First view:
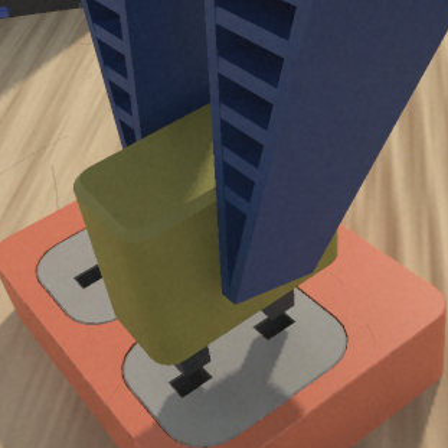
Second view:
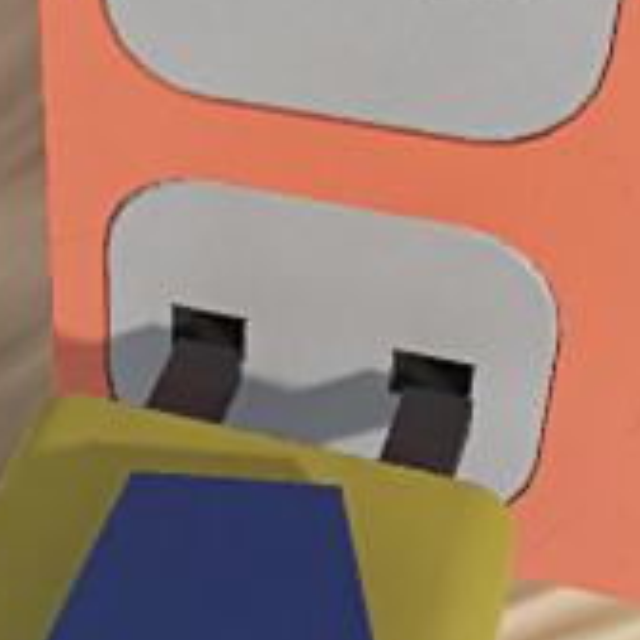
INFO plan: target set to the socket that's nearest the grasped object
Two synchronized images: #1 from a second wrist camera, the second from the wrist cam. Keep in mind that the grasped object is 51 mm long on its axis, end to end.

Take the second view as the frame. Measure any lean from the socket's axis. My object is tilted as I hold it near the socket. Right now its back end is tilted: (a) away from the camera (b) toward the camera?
a
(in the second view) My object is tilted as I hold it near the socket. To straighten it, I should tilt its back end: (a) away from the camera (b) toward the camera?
b
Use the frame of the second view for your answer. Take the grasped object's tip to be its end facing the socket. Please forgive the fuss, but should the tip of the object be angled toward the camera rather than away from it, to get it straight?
No
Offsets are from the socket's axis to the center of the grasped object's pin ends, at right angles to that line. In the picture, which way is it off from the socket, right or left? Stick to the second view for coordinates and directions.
right
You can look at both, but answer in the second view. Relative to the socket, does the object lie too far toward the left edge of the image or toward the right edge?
It lies too far toward the right edge.
